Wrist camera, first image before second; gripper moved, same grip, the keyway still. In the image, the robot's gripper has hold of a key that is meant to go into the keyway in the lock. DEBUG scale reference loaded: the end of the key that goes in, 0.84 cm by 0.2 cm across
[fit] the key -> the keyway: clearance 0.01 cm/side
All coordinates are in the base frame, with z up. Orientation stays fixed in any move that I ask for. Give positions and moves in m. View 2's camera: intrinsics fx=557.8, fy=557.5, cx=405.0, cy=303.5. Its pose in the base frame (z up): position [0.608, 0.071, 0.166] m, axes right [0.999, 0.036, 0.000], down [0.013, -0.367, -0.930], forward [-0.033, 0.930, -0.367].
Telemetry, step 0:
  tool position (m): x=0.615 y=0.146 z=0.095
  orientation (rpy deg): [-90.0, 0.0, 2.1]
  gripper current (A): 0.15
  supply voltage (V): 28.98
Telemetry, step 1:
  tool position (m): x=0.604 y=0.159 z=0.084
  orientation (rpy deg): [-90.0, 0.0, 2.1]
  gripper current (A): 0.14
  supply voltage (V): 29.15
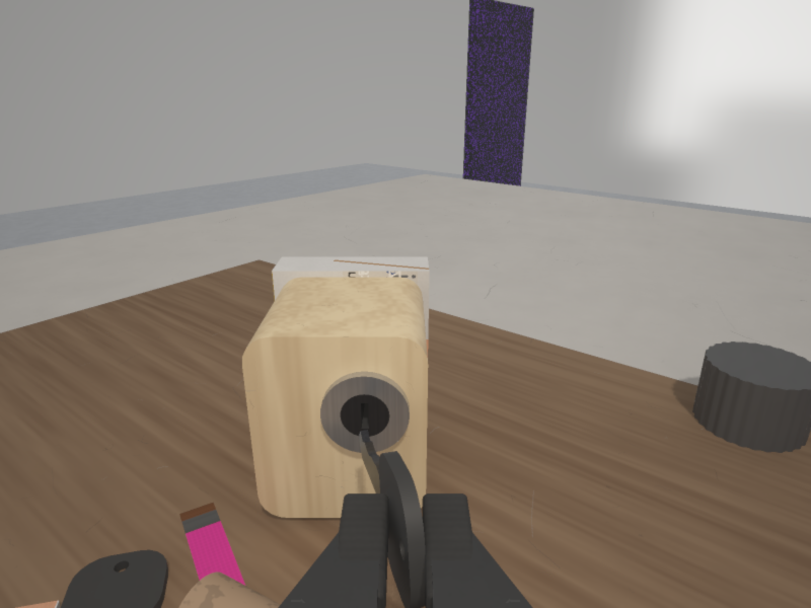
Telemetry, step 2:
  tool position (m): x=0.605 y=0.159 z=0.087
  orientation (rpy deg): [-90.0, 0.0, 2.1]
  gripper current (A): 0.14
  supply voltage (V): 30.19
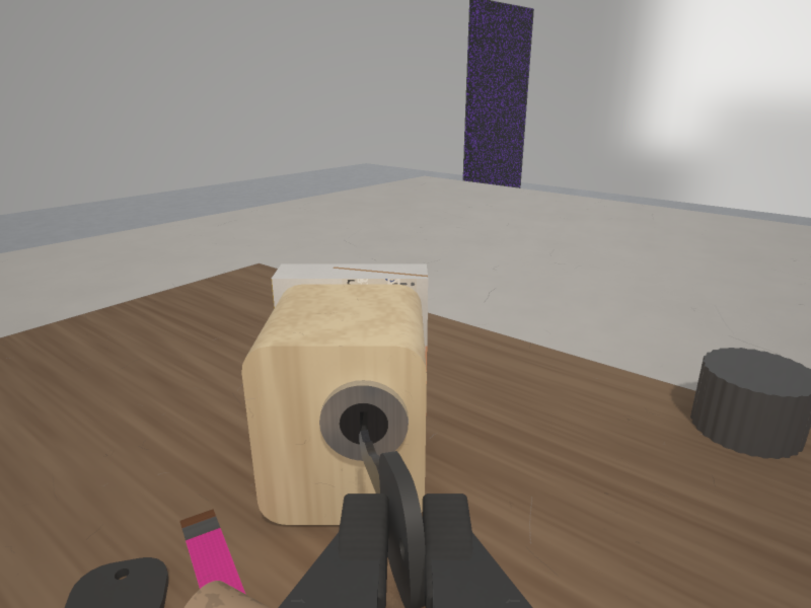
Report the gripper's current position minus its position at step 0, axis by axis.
x=-0.010 y=0.013 z=-0.008
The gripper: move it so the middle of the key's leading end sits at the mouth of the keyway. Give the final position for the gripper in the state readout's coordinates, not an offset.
x=0.604 y=0.171 z=0.084
